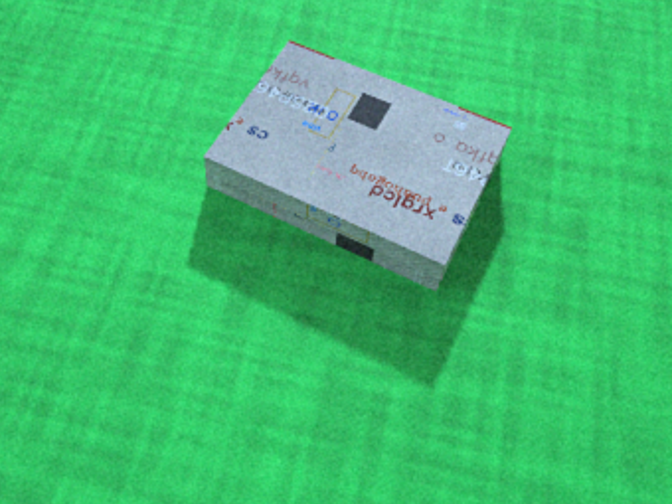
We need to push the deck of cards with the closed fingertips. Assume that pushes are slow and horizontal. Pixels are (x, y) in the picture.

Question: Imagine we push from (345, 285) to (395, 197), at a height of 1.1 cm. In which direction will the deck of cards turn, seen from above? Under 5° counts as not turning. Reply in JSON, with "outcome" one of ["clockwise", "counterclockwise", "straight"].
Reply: {"outcome": "counterclockwise"}
